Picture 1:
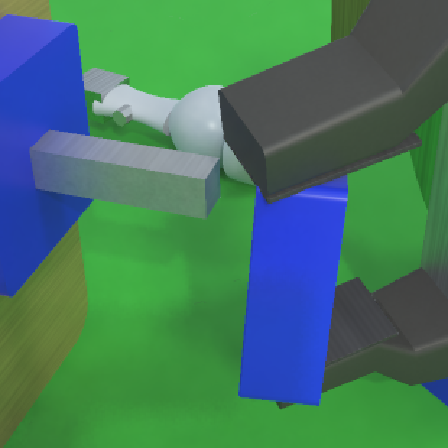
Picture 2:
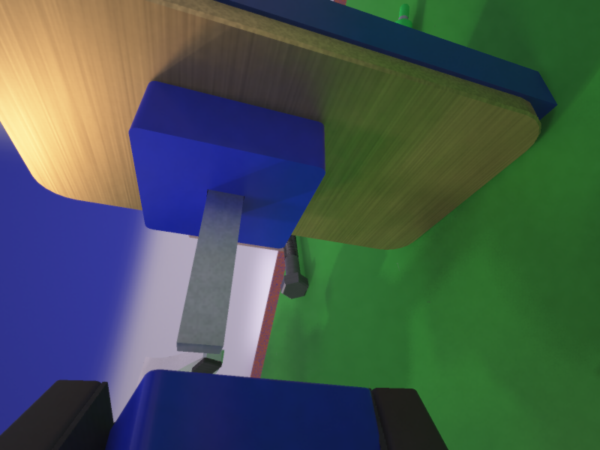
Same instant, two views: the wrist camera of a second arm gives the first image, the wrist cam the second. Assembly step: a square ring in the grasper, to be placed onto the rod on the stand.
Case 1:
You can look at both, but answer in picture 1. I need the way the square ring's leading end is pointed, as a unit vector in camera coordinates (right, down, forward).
[-0.99, -0.11, 0.00]

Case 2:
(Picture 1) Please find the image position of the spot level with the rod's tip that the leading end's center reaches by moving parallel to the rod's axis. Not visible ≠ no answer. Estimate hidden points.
(203, 243)

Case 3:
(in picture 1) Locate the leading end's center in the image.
(255, 253)

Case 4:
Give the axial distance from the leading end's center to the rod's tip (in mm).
10.0 mm

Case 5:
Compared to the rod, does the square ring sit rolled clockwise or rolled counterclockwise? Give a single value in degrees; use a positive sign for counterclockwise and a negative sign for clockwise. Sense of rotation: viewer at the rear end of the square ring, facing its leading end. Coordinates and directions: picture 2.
-13

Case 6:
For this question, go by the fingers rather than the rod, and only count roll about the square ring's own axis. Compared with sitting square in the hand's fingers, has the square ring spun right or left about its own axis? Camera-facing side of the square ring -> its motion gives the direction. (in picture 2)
Right

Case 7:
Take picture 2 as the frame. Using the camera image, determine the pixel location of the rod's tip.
(199, 348)

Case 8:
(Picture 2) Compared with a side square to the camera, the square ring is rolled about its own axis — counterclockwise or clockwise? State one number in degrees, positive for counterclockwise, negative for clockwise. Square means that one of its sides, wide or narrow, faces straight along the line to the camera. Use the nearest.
-20

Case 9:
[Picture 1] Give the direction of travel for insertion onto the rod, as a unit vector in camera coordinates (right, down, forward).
[-0.96, -0.19, 0.18]

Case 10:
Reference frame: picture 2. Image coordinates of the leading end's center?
(233, 411)

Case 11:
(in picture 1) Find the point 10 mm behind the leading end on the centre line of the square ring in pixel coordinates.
(309, 259)

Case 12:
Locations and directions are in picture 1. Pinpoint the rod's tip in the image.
(212, 188)

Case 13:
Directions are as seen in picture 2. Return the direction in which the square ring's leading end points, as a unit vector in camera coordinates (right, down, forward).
[-0.09, -0.74, 0.67]

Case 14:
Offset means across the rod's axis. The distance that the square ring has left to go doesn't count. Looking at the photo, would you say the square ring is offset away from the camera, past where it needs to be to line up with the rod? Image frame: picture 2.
Yes

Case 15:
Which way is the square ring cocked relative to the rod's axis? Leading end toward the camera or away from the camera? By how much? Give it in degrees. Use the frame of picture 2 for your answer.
Away, 11°

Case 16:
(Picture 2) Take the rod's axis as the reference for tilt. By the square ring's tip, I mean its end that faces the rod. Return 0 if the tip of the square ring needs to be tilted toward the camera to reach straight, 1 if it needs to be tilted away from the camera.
0

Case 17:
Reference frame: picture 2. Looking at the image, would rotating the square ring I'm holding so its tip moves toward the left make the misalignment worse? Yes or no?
Yes

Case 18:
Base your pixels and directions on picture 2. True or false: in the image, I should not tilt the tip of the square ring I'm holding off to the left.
True

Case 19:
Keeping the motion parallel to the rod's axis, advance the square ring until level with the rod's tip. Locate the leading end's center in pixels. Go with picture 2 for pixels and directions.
(239, 357)

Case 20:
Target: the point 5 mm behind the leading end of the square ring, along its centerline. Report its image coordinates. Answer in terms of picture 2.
(231, 441)

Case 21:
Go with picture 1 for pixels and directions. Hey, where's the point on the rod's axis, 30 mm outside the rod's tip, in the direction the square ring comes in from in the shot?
(373, 216)

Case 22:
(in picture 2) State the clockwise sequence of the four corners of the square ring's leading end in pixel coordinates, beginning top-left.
(148, 367), (374, 387), (278, 435), (108, 432)
